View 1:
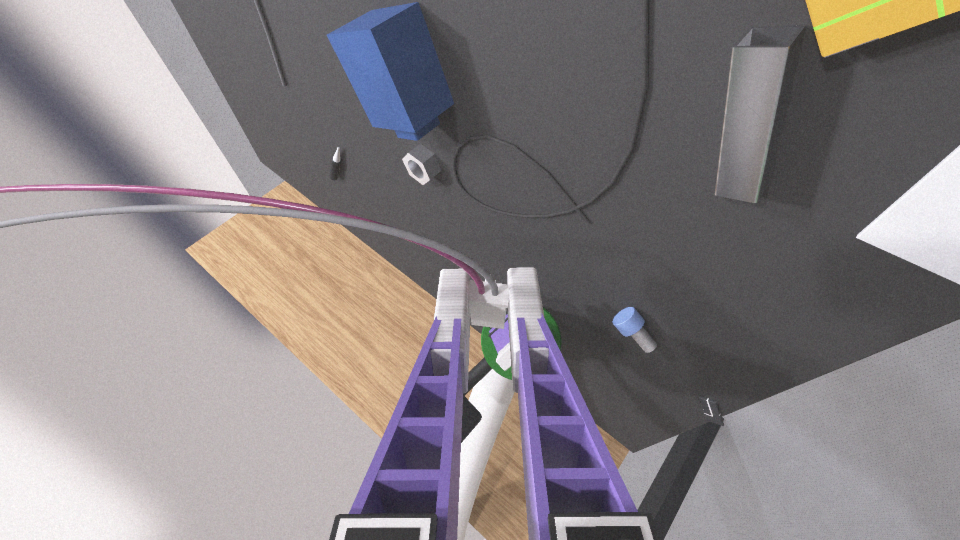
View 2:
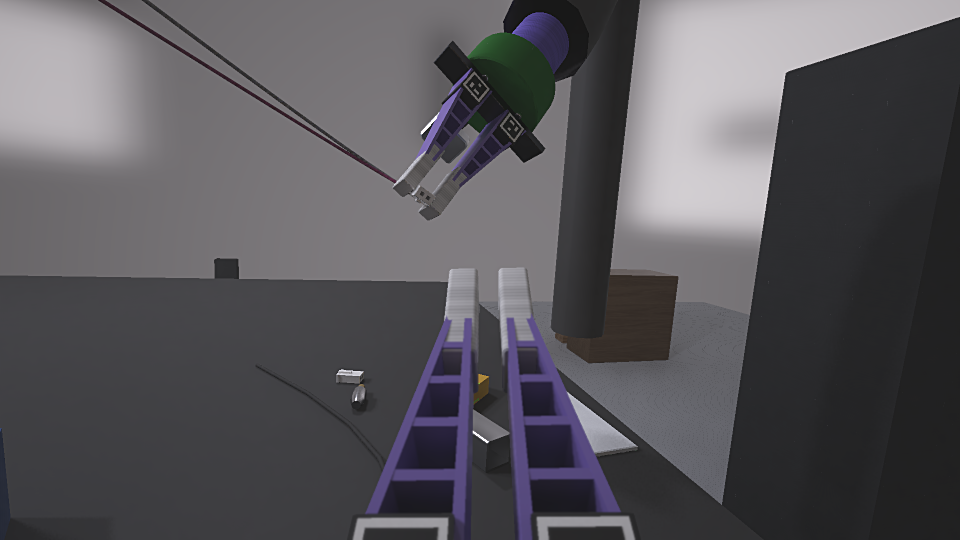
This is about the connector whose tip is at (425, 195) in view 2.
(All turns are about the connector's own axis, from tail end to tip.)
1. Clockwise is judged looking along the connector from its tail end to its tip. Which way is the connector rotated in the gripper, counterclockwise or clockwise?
clockwise
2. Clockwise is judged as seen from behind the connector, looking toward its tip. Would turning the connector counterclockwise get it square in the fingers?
yes
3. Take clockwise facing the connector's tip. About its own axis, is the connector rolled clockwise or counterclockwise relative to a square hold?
counterclockwise
